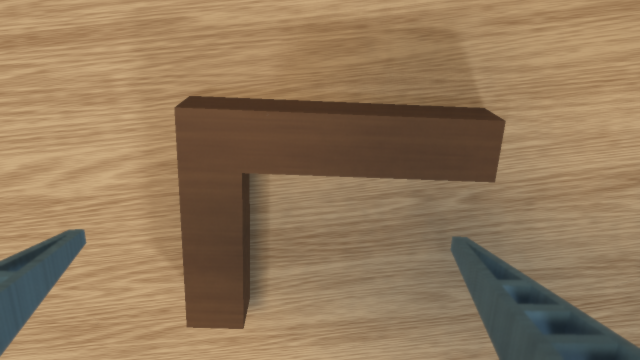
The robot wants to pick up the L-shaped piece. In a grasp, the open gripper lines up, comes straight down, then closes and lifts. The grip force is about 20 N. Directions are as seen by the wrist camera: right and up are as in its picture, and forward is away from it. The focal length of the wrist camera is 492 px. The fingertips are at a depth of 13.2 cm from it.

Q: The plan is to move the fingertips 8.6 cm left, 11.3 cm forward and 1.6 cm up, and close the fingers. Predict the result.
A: A finger hits the L-shaped piece on the way in.

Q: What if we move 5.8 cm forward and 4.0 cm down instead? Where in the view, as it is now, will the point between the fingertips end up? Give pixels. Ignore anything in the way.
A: [285, 324]

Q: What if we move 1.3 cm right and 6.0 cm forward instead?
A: [318, 221]

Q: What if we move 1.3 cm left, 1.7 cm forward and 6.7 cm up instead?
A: [234, 12]

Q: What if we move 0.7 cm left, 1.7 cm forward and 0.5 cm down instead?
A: [252, 248]
